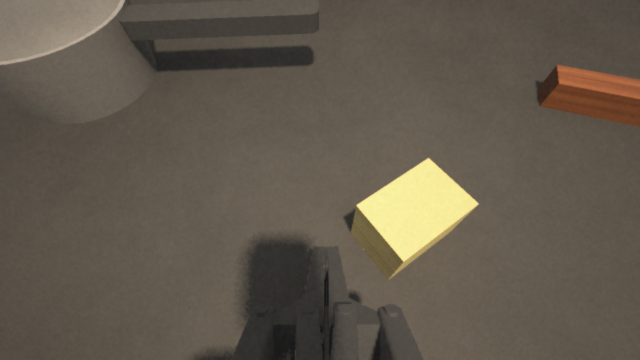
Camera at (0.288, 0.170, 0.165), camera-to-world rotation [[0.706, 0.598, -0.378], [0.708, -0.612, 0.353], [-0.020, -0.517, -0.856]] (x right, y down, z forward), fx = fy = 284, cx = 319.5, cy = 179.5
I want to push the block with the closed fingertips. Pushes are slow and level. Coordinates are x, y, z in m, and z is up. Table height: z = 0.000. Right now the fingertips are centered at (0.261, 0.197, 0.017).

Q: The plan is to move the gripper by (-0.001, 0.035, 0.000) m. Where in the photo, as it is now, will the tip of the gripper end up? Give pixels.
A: (368, 218)

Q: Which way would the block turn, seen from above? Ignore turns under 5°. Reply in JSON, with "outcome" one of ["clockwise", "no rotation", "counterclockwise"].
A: {"outcome": "clockwise"}
